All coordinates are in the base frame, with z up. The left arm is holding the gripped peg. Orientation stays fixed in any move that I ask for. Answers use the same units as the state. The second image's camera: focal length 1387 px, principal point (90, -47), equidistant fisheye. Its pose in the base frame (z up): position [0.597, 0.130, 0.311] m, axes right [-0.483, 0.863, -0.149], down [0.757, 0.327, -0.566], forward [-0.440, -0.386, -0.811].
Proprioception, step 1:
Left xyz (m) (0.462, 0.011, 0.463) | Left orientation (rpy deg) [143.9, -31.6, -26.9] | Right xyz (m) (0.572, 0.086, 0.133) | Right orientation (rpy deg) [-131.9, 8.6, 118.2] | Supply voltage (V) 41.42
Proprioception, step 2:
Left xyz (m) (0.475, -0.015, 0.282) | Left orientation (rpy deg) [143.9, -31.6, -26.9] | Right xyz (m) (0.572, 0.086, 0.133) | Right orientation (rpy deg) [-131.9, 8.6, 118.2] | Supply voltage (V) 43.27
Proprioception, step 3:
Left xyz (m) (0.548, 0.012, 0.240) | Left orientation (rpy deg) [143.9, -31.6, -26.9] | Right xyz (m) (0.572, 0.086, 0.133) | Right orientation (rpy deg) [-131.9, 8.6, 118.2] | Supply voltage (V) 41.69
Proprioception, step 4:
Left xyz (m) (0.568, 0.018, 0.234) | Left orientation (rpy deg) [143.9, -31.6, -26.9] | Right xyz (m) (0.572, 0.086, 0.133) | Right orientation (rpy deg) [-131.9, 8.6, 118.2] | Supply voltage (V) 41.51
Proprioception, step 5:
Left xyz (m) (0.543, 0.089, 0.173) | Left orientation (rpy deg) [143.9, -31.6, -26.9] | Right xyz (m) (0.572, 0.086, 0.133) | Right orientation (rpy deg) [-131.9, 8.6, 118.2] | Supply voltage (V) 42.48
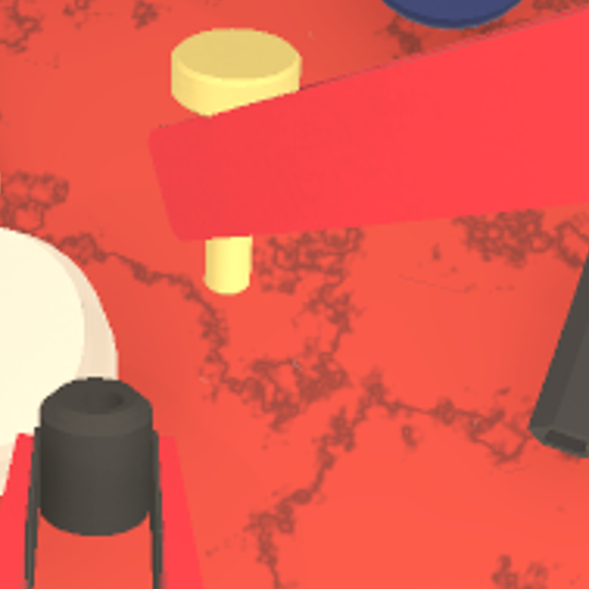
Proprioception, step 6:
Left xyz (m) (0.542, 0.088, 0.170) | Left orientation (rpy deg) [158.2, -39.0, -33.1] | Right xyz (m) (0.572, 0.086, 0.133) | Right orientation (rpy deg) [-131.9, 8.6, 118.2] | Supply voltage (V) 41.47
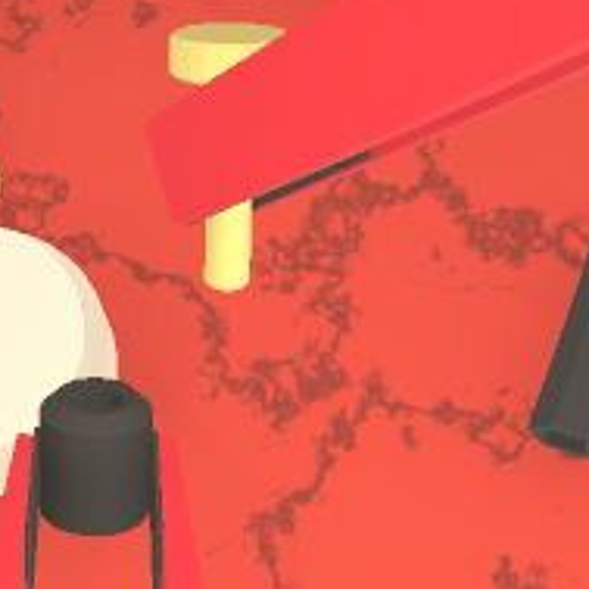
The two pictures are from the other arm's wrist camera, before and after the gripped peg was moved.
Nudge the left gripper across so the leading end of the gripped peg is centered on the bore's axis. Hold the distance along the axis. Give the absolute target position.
(0.540, 0.070, 0.161)

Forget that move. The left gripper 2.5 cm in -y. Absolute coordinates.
(0.542, 0.063, 0.170)

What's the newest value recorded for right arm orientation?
[-131.9, 8.6, 118.2]
